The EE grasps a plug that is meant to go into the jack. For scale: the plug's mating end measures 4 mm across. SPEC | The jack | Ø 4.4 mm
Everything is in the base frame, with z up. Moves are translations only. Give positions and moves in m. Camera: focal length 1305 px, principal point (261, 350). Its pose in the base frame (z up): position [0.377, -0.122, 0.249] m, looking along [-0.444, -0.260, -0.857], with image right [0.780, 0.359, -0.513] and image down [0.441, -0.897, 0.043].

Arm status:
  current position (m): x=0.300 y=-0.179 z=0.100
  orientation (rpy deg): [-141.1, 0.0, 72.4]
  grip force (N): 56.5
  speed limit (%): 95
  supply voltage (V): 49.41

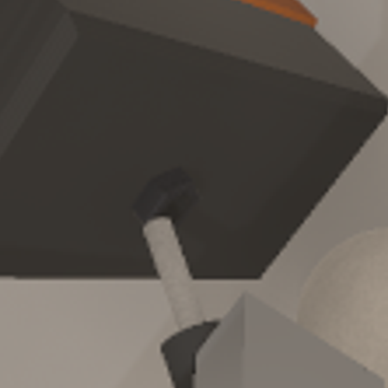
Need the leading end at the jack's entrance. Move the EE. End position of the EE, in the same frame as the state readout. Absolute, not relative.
x=0.299 y=-0.177 z=0.095
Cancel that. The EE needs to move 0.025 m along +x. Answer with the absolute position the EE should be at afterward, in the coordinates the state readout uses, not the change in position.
x=0.325 y=-0.179 z=0.100
